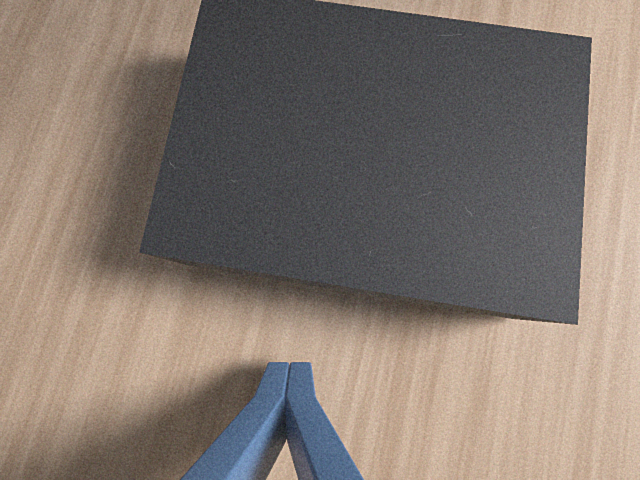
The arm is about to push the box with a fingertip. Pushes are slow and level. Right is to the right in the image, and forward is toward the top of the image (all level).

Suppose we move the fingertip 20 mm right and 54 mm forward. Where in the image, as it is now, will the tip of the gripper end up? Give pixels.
(345, 236)

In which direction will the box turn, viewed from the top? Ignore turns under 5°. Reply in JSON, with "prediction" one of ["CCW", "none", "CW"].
{"prediction": "none"}

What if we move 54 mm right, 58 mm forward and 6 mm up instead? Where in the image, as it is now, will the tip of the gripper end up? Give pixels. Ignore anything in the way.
(437, 221)

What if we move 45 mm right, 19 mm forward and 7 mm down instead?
(409, 329)

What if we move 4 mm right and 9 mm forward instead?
(302, 359)

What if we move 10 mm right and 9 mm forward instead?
(319, 357)
